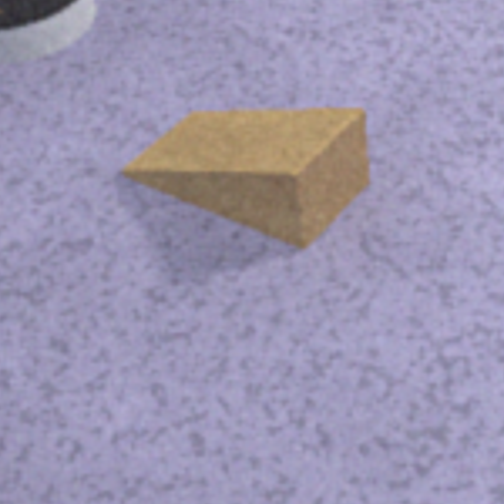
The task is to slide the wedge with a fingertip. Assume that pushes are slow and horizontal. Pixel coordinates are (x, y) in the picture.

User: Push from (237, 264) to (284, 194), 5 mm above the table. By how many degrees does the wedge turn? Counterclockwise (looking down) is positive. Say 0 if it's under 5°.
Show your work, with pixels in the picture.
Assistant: In the picture, it goes mostly up.
The center of mass is at (267, 164). Projected to the push's height, it's at (268, 178).
The push's line passes right of the center of mass.
Pushing up, right of the center of mass, turns it counterclockwise.
Answer: 24
